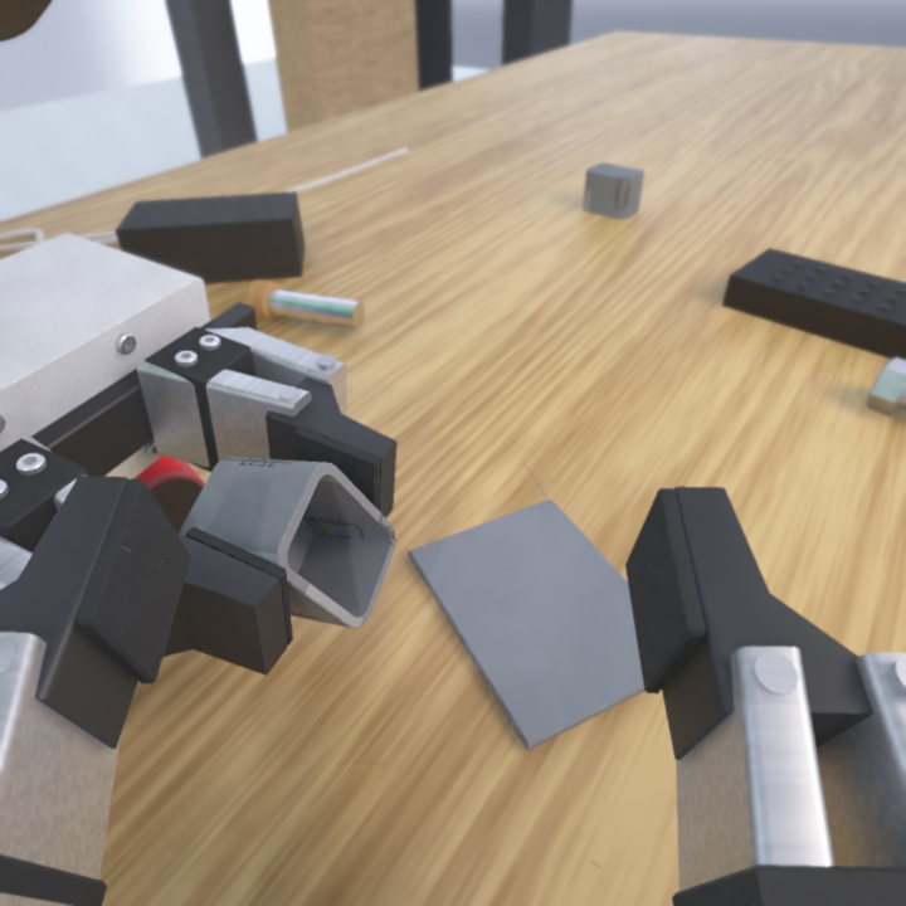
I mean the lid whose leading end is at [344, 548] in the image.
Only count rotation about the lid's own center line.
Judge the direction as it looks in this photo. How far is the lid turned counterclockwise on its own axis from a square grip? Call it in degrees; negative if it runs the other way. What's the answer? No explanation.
22

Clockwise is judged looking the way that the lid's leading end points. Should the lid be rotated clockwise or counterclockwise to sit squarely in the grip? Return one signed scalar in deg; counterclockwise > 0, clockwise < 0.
22

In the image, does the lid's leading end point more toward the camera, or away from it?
toward

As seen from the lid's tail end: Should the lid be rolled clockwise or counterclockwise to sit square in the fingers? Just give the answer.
counterclockwise

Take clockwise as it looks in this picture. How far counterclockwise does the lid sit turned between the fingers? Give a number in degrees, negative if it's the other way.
22
